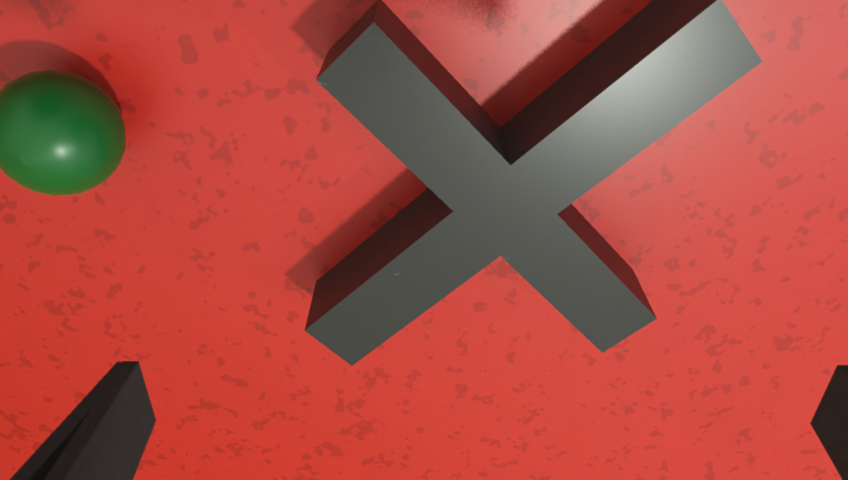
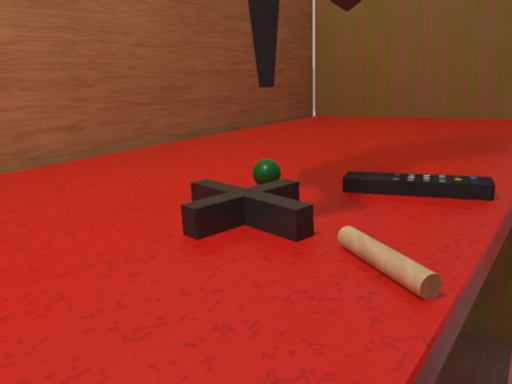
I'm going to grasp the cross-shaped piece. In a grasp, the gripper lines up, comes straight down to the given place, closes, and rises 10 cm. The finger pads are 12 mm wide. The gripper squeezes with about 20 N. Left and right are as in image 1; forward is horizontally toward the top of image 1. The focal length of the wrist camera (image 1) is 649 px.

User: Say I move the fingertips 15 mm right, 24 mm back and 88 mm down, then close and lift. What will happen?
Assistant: The fingers miss it, and close on air.

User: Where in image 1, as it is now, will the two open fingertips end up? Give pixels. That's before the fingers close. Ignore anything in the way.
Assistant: (331, 226) and (683, 228)

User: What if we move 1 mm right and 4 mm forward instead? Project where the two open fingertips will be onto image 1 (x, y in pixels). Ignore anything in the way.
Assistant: (148, 373) and (837, 376)
